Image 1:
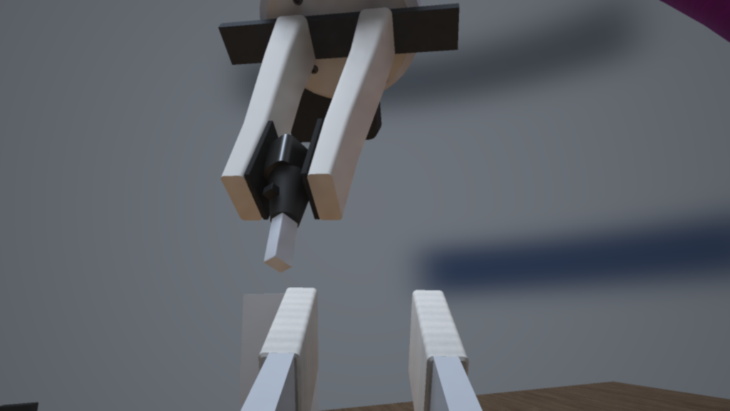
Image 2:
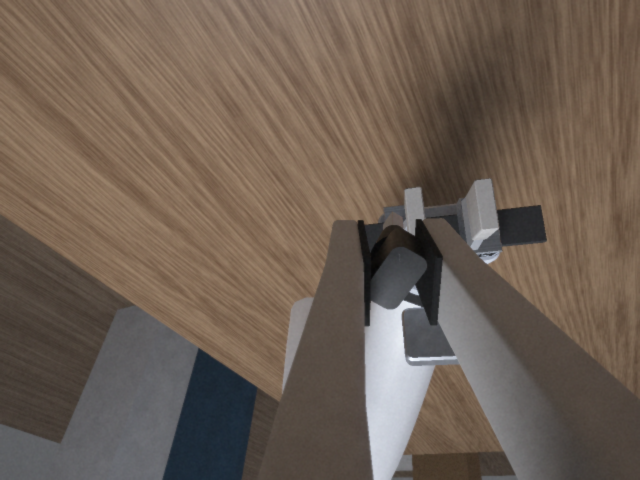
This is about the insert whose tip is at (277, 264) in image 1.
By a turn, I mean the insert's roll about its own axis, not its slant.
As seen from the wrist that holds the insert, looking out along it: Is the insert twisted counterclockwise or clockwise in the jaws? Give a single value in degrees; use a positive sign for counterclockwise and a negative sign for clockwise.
-30
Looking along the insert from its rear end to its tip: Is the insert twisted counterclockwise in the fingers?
No
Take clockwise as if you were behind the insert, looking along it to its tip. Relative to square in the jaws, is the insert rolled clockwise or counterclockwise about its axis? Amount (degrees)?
Clockwise, 30°
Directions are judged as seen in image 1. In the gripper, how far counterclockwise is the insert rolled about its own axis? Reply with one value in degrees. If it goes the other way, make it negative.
+30
